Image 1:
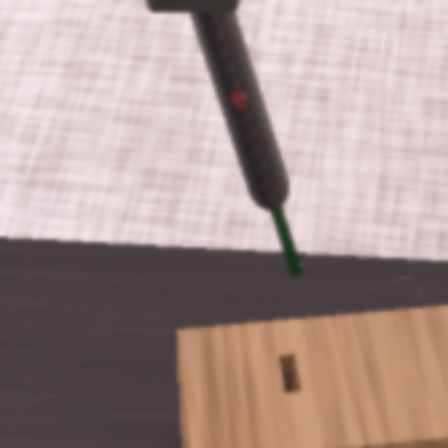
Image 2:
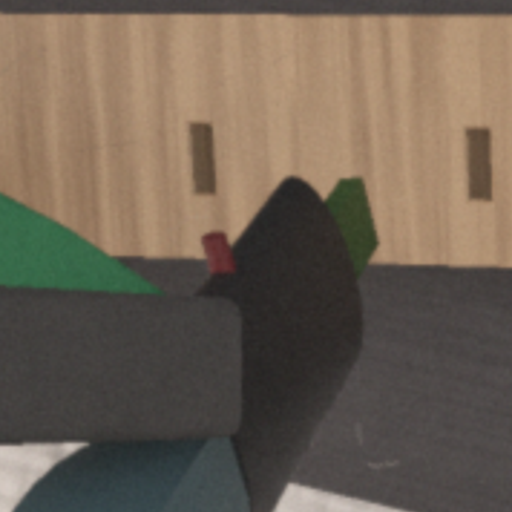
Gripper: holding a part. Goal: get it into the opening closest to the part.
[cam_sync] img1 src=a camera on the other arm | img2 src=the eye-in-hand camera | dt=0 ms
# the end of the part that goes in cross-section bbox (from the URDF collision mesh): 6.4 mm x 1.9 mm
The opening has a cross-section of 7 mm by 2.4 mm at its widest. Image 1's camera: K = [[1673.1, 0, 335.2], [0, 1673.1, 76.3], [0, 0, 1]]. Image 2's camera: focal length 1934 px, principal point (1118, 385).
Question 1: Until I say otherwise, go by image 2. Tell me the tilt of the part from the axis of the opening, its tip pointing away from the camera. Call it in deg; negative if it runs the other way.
+14
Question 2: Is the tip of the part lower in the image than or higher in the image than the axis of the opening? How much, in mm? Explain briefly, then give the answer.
Tip at (360, 210), opening at (478, 164)
Gap along the axis ≈ 20.0 mm
Pushed straight in, it lands at (473, 197)
Its miss has a component of 32.3 px down in the image
Scale that way ≈ 10.34 px/mm
Offset = 32.3 / 10.34 = 3.1 mm
Final answer: 3.1 mm lower
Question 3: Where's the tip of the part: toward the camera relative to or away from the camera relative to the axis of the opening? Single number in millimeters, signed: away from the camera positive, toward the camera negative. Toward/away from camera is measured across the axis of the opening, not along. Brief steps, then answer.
Image 2: tip at (360, 210), opening at (478, 164)
Image 1: tip at (294, 265), opening at (289, 372)
Let g be the gap along the axis, d the offset away from image 2's camera, and s the offset downward in image 2
s ≈ 3.1 mm
In image 2 it looks 10.2 mm out along the axis: 0.47 g + 0.88 d - 0.01 s = 10.2
In image 1 it looks 0.1 mm across the axis (right is positive): 0.96 d - 0.27 s = 0.1
Solving: g = 19.9 mm, d = 1.0 mm
Final answer: +1.0
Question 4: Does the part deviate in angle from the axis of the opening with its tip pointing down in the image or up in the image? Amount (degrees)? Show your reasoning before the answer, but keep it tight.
Tip at (360, 210)
30 mm back along its center line: (258, 367)
If it were straight, that would be at (132, 236)
The difference has a component of 144.3 px down in the image
At about 13.68 px/mm, that's 144.3 / 13.68 = 10.5 mm
Its tail end leans asin(10.5 / 30) = 20° that way, so its tip points up in the image
Final answer: 20° up
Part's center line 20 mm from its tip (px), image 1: (255, 143)
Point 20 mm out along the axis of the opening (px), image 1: (293, 282)
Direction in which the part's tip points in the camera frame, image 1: [0.26, 0.88, 0.40]
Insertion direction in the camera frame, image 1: [-0.04, 0.75, 0.66]
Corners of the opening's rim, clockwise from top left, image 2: (464, 128), (488, 128), (491, 200), (467, 200)
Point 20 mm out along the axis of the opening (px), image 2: (365, 173)
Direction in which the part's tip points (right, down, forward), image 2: [-0.09, -0.47, 0.88]
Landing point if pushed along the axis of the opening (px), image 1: (290, 355)
